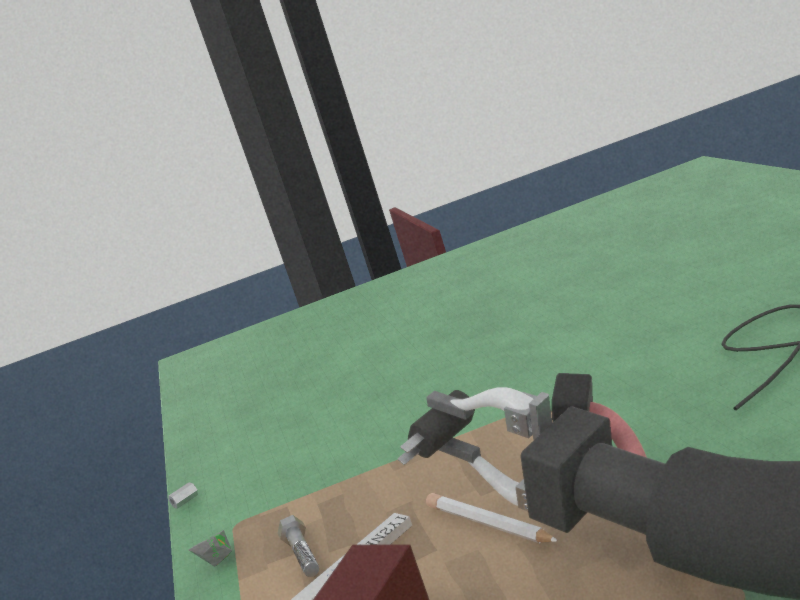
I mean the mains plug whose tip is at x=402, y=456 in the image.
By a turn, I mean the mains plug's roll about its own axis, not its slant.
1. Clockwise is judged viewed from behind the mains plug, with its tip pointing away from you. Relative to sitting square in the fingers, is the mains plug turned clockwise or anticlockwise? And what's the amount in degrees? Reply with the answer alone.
anticlockwise, 24°
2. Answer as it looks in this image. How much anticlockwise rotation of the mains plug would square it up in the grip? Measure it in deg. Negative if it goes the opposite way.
24
